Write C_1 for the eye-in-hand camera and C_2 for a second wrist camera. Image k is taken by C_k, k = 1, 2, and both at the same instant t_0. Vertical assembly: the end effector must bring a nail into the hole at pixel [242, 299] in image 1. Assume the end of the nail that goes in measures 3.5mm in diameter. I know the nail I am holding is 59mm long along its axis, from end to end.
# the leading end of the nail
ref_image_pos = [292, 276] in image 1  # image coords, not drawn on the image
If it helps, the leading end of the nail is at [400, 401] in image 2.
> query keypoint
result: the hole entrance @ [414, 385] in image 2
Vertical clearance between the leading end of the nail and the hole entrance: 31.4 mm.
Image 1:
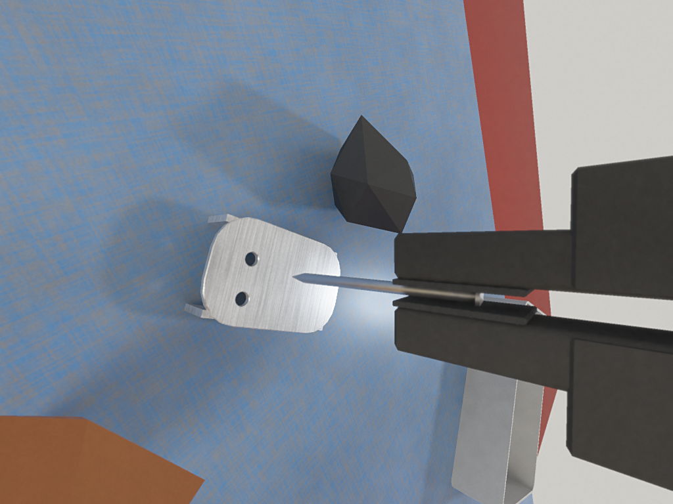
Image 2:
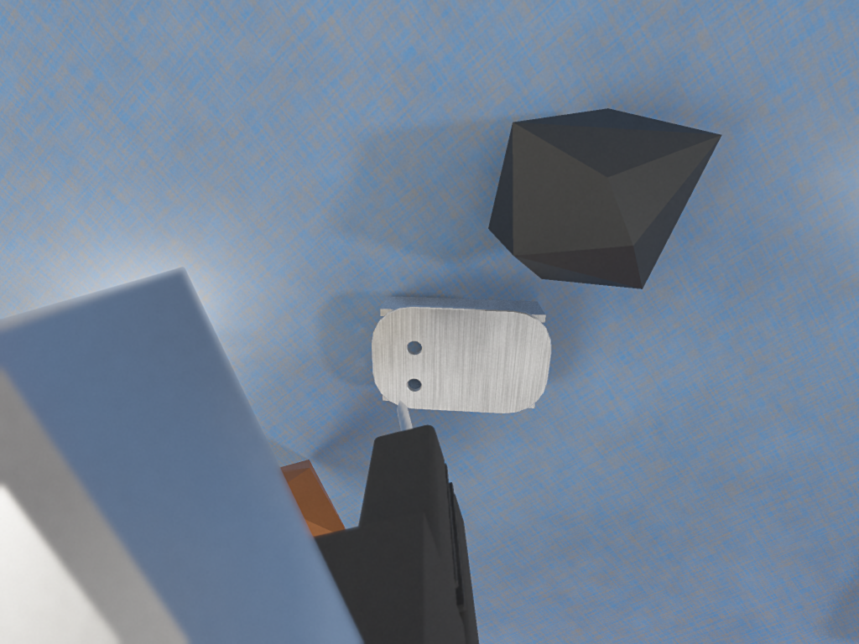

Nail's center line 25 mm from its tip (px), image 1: [358, 283]
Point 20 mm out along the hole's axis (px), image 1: [269, 306]
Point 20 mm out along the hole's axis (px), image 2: [408, 412]
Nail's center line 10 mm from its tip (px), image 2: [403, 416]
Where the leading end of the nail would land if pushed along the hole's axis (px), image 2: [410, 360]
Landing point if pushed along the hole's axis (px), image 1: [246, 270]
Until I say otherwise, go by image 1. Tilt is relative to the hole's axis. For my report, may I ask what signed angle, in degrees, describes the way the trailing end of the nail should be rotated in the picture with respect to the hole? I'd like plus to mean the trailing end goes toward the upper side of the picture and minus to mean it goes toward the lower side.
-2°
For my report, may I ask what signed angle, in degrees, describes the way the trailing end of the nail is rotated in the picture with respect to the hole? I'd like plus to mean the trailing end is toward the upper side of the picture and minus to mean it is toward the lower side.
+2°
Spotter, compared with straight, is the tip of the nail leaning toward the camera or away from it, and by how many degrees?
Toward the camera, 14°
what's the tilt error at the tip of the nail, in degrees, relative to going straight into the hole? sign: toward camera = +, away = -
+14°
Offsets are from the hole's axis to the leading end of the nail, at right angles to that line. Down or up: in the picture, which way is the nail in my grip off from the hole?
up
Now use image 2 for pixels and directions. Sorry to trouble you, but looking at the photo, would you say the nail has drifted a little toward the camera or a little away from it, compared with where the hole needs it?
toward
